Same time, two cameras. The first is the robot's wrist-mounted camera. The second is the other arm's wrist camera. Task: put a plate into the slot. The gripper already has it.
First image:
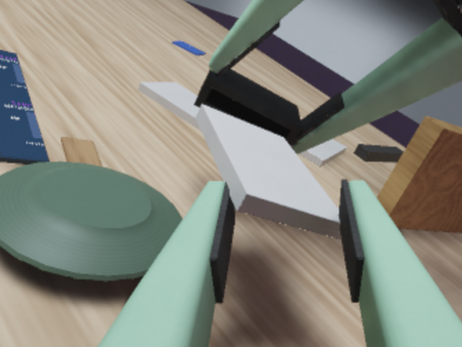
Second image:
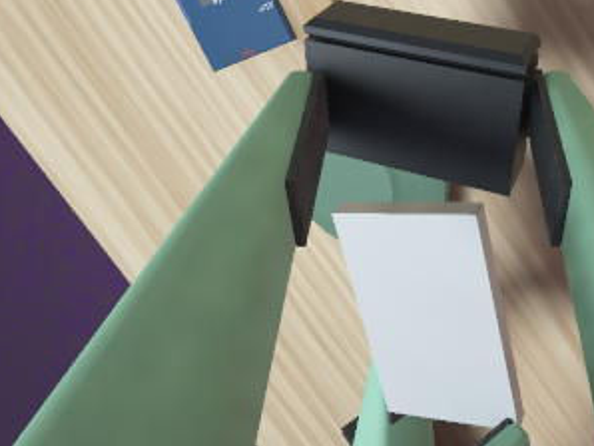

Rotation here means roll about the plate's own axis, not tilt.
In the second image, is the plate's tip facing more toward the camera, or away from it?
toward

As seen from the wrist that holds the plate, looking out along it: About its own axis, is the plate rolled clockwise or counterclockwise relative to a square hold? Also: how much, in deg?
clockwise, 31.1 degrees

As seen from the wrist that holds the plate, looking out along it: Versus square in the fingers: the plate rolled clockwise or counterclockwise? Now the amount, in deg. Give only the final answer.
clockwise, 31.1 degrees

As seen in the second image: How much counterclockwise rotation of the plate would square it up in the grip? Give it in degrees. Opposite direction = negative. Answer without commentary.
-31.1
